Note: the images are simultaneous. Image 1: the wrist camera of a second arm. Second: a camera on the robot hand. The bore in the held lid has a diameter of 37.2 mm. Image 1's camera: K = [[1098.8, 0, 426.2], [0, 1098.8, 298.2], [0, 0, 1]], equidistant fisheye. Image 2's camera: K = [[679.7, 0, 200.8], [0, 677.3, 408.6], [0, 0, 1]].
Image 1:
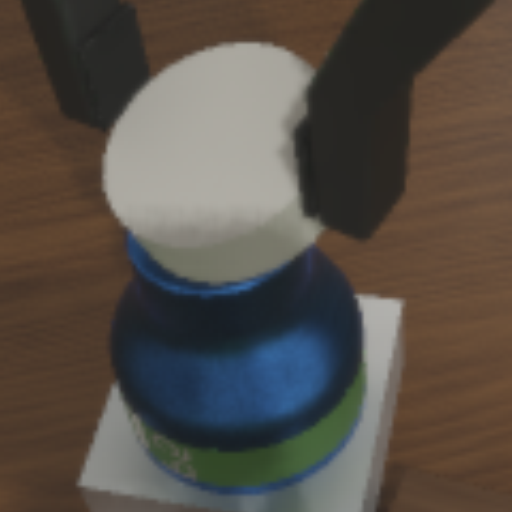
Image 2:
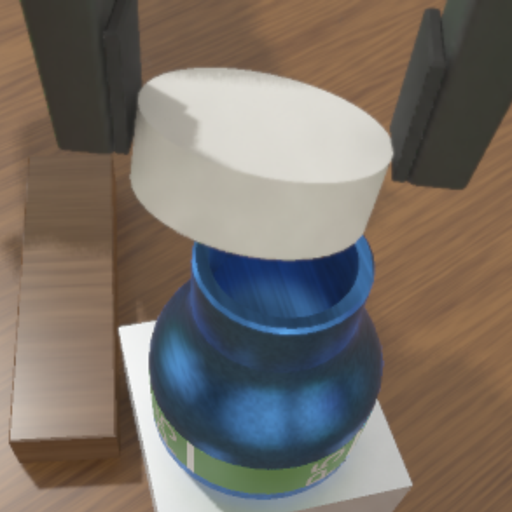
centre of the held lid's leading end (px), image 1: (239, 179)
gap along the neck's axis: 15.0 mm
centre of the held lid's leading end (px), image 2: (249, 192)
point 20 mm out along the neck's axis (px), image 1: (202, 144)
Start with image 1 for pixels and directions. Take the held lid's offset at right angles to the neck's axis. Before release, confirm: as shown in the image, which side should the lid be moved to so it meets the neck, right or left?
Left
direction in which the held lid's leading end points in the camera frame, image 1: [0.21, 0.44, 0.87]
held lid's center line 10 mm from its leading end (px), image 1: (219, 149)
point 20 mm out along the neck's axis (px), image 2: (298, 175)
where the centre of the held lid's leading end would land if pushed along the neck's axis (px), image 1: (248, 236)
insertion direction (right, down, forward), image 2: [-0.02, 0.48, 0.88]
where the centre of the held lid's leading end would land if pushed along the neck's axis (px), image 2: (243, 251)
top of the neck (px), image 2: (283, 256)
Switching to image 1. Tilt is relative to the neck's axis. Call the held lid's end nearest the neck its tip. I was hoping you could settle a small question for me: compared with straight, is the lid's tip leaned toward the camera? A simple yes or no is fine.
No
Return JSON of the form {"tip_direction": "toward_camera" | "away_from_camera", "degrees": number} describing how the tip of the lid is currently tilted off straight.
{"tip_direction": "away_from_camera", "degrees": 9}
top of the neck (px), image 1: (215, 221)
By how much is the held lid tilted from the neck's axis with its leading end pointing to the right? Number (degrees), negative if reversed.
16
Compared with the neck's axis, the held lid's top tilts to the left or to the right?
left
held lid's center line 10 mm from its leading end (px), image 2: (263, 136)
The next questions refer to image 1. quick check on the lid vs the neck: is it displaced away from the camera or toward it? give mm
toward the camera, 5.2 mm
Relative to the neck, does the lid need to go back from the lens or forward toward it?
Back from the lens, 5.2 mm.
